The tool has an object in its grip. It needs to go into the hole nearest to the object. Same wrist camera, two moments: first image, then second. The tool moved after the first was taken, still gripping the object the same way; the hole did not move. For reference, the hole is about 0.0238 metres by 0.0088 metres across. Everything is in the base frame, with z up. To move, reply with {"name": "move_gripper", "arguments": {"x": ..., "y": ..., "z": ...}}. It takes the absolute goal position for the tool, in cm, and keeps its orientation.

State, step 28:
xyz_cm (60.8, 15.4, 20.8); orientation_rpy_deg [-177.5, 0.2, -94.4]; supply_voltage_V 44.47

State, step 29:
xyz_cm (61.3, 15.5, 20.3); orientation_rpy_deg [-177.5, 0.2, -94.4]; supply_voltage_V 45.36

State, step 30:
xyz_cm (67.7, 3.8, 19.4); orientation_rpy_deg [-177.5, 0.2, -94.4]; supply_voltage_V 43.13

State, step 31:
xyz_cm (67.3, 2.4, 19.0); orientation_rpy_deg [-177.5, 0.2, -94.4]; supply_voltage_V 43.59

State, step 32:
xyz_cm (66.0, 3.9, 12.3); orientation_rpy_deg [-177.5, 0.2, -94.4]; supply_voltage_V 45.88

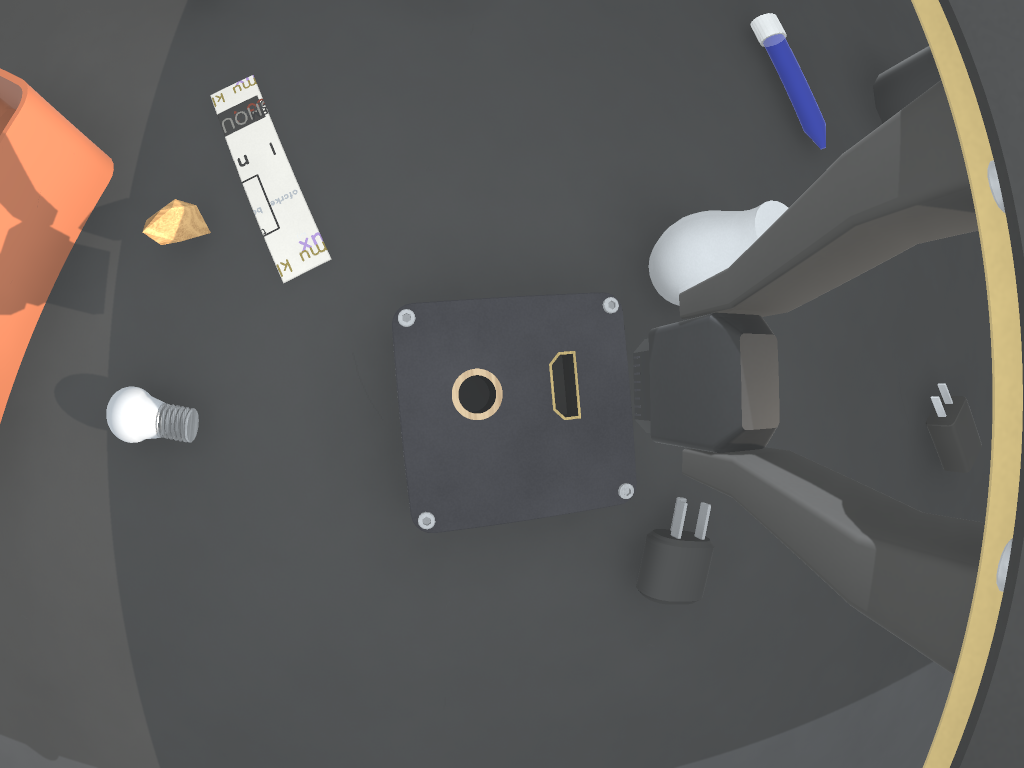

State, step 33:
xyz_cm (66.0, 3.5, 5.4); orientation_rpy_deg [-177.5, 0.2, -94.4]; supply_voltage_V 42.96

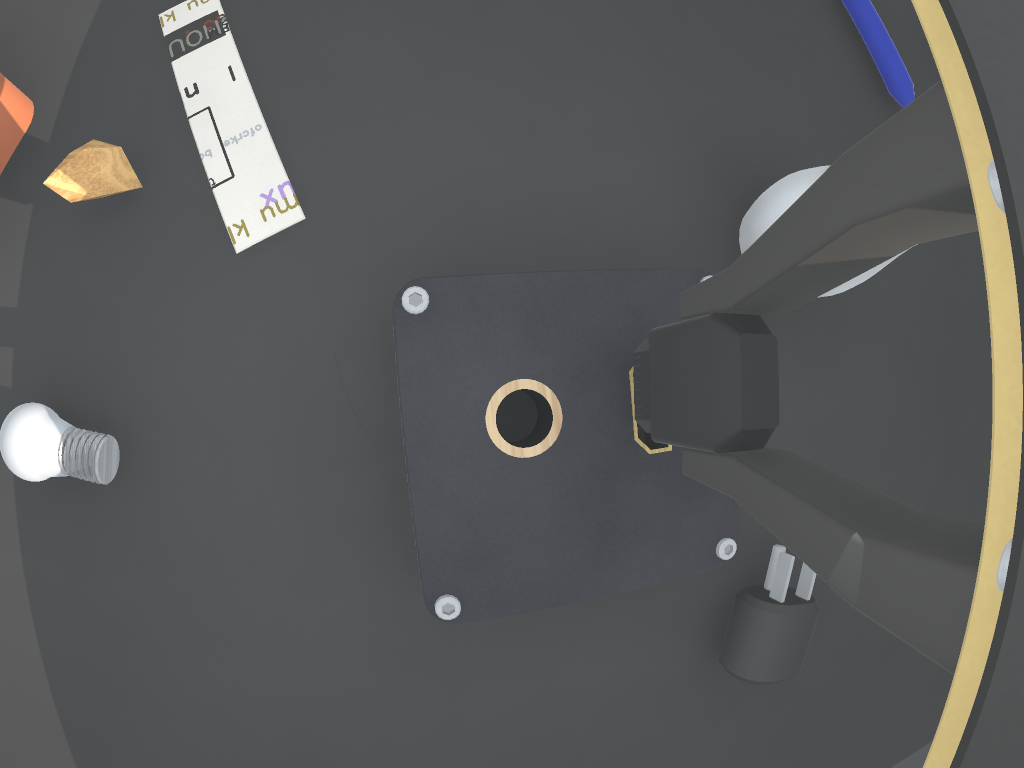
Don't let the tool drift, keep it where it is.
{"name": "move_gripper", "arguments": {"x": 66.0, "y": 3.5, "z": 5.4}}

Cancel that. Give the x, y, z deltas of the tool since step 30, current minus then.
(-1.7, -0.3, -14.0)
